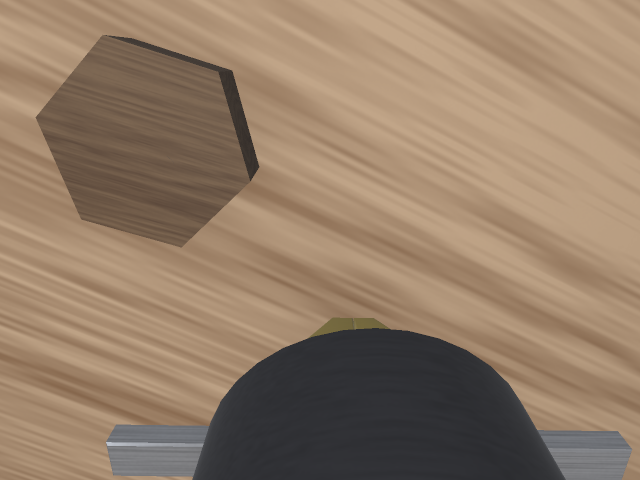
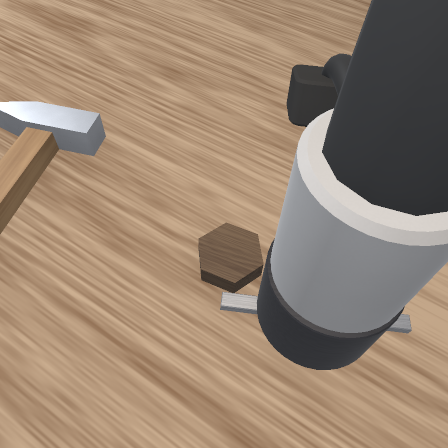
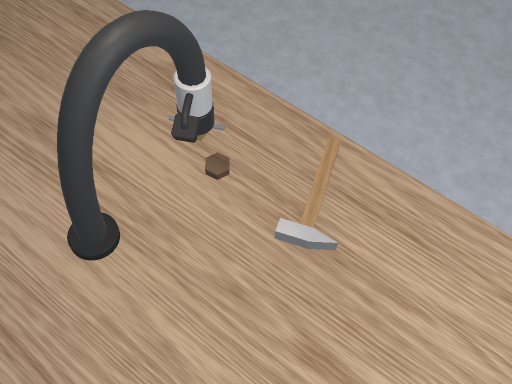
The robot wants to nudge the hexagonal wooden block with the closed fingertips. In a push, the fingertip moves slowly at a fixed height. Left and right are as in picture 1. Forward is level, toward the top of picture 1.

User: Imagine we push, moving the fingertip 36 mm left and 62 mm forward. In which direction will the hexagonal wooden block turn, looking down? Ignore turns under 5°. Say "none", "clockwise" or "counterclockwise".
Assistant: counterclockwise

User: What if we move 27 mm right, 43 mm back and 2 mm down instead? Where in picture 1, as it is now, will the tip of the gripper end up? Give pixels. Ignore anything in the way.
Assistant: [423, 422]

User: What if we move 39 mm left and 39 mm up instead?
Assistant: [205, 413]
